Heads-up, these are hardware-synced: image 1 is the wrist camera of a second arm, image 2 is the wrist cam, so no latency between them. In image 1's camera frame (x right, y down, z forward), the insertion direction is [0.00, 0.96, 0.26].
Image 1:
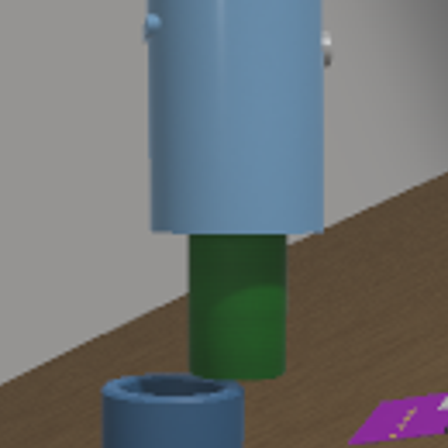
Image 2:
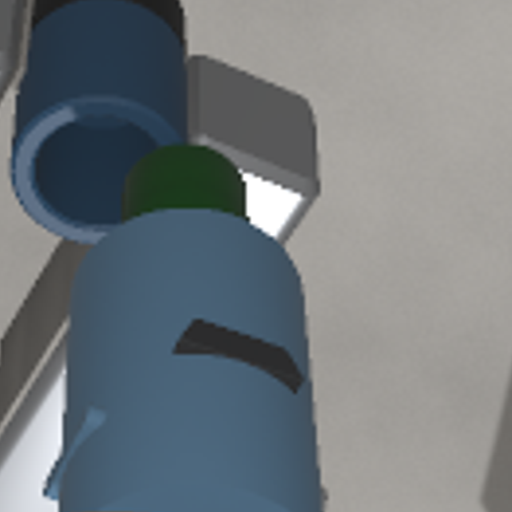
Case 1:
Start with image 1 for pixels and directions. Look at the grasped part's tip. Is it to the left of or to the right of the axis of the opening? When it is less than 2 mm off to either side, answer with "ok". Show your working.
Tip at [237, 373], opening at [172, 385]
Gap along the axis ≈ 0.9 mm
Pushed straight in, it lands at [237, 382]
Its miss has a component of 64.3 px to the right
Scale that way ≈ 9.7 px/mm
Offset = 64.3 / 9.7 = 6.6 mm
So: right
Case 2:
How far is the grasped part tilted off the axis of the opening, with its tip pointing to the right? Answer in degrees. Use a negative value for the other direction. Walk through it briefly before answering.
Tip at [237, 373]
30 mm back along its center line: [235, 82]
If it were straight, that would be at [239, 82]
The difference has a component of 3.3 px to the left
At about 9.9 px/mm, that's 3.3 / 9.9 = 0.3 mm
Its tail end leans asin(0.3 / 30) = 1° that way, so its tip points to the right
So: 1
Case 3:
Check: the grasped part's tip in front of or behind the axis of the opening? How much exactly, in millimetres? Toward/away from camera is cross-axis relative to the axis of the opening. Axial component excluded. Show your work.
Image 1: tip at [237, 373], opening at [172, 385]
Image 2: tip at [184, 193], opening at [99, 174]
Let g be the gap along the axis, d the offset away from image 1's camera, and s the offset to the right in image 1
s ≈ 6.6 mm
In image 1 it looks 1.3 mm out along the axis: 0.98 g + 0.18 d - 0.01 s = 1.3
In image 2 it looks 1.3 mm out along the axis: 0.57 g - 0.74 d + 0.37 s = 1.3
Solving: g = 1.0 mm, d = 2.3 mm
So: behind, 2.3 mm
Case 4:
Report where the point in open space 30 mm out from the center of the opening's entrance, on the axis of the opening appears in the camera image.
[172, 89]
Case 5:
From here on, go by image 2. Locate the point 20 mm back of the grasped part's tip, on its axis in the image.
[187, 347]
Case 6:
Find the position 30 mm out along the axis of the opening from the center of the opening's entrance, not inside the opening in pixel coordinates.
[92, 420]
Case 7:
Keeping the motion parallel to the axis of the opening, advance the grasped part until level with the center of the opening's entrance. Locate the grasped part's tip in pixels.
[184, 186]
